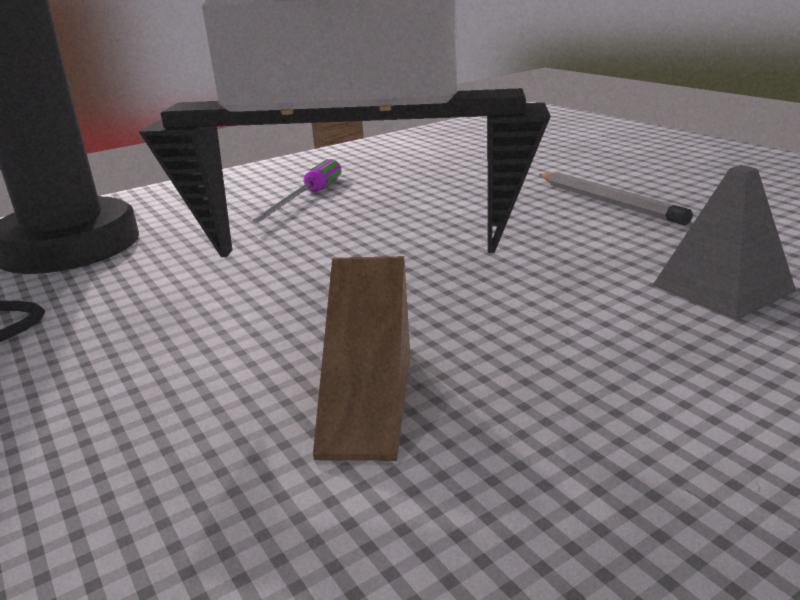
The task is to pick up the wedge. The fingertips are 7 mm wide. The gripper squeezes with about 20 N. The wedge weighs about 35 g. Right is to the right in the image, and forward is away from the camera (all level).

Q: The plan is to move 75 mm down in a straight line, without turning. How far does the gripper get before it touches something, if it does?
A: About 60 mm
